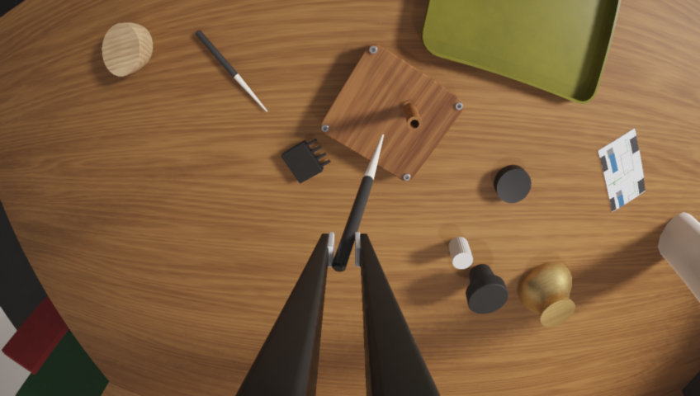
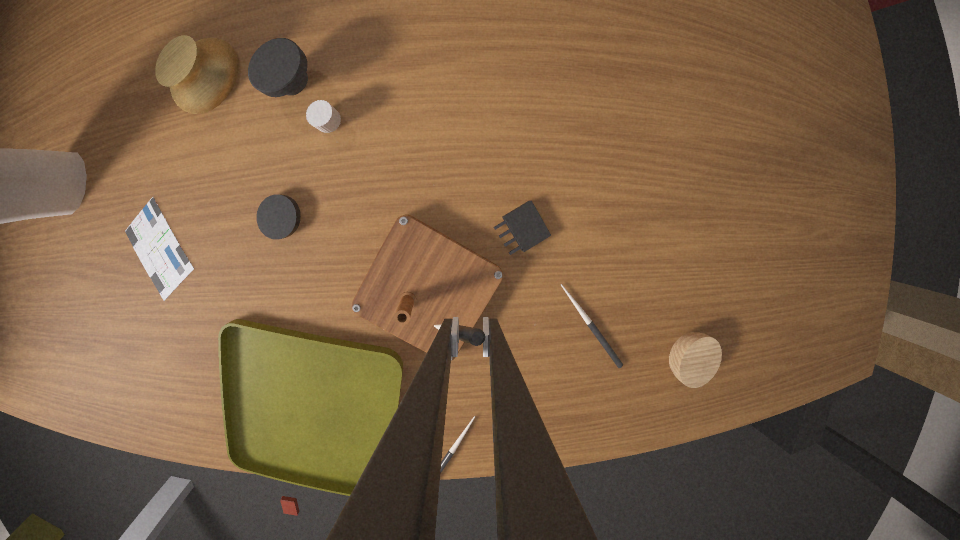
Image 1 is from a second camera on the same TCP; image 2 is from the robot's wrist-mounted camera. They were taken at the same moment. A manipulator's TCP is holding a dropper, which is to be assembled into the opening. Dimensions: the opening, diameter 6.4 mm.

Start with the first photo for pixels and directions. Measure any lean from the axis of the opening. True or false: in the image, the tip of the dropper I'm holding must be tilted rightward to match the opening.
False
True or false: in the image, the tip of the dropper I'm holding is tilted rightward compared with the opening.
True
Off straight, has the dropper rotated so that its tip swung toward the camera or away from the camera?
Toward the camera
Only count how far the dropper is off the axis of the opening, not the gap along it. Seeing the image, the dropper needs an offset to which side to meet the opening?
The right
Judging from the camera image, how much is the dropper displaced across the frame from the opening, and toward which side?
22 mm toward the left
